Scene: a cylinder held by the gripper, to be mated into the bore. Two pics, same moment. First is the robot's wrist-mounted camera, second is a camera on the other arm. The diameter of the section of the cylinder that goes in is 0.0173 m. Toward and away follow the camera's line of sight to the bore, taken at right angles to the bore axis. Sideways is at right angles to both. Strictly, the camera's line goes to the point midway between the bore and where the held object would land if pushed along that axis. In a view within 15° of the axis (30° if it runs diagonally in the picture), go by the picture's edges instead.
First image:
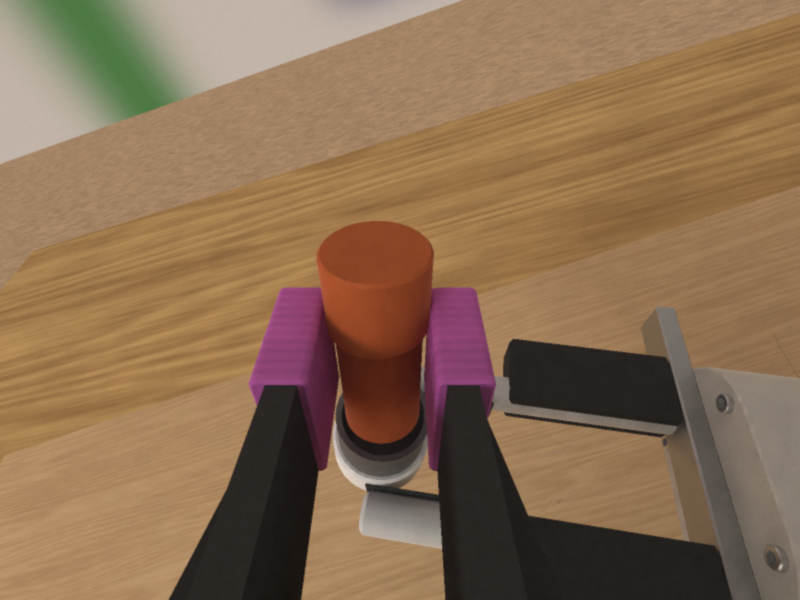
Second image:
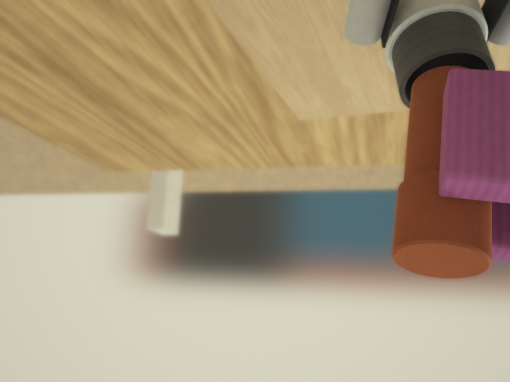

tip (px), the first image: [382, 410]
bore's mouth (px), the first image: [383, 413]
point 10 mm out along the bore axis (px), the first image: [384, 396]
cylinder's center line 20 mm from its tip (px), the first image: [380, 353]
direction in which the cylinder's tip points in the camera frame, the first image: [0.00, 0.75, 0.66]
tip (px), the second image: [447, 90]
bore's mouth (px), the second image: [446, 83]
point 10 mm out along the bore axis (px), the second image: [454, 114]
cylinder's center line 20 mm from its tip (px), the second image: [444, 158]
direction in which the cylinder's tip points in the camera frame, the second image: [0.20, -0.87, 0.45]
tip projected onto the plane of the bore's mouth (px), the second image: [446, 84]
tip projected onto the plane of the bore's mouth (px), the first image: [382, 413]
